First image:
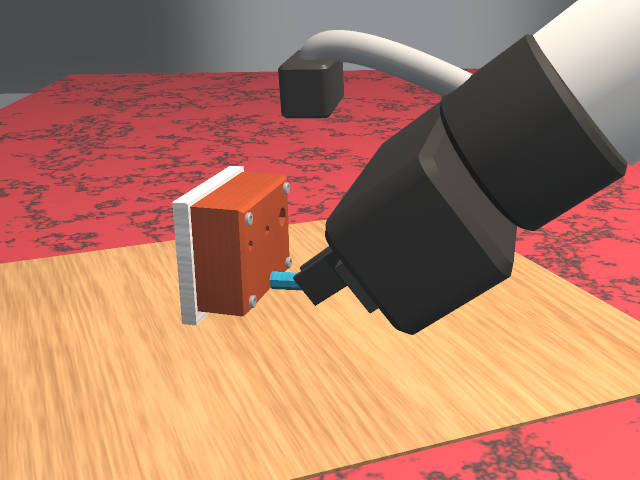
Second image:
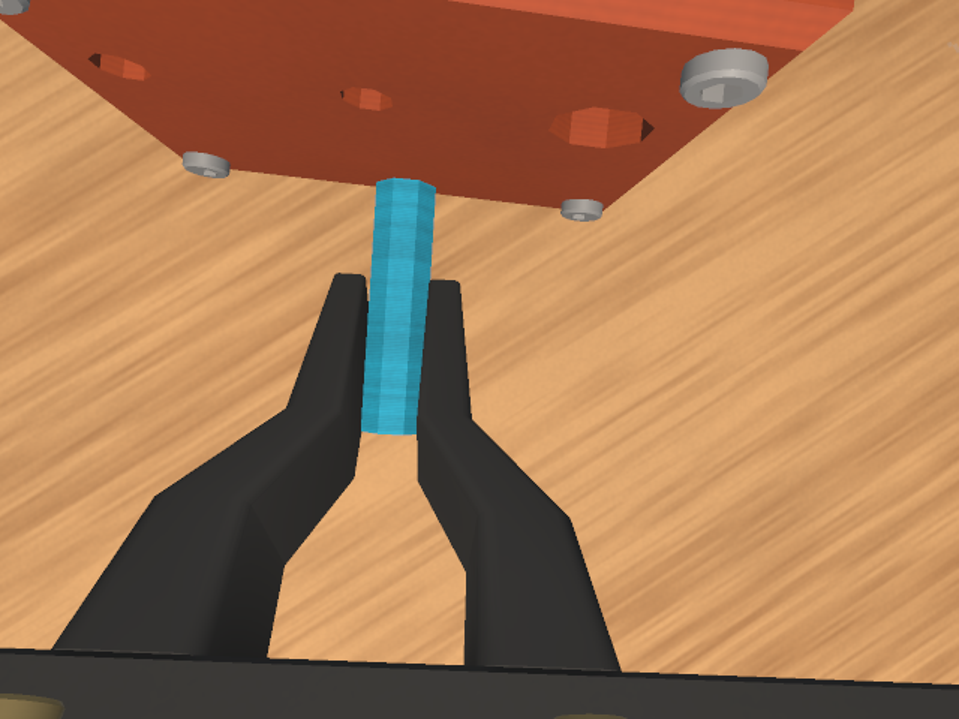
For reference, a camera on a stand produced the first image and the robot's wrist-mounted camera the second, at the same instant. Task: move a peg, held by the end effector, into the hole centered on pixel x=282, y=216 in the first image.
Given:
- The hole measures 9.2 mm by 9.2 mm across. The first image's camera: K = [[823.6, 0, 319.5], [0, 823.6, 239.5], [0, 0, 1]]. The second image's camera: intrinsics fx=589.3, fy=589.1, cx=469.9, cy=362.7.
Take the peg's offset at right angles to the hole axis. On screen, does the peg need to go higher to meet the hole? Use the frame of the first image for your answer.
Yes
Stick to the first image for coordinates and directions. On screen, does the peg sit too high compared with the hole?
No
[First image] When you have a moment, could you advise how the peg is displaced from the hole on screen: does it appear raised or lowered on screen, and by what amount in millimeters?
Lowered, 32 mm
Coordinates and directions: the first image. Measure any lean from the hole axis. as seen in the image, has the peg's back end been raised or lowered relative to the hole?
it's been raised.
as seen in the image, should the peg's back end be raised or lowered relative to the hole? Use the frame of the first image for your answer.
it should be lowered.
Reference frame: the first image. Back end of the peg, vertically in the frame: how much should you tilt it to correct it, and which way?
3°, down
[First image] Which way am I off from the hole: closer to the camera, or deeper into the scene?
Closer to the camera.
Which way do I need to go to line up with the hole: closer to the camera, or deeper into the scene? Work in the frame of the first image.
Deeper into the scene.
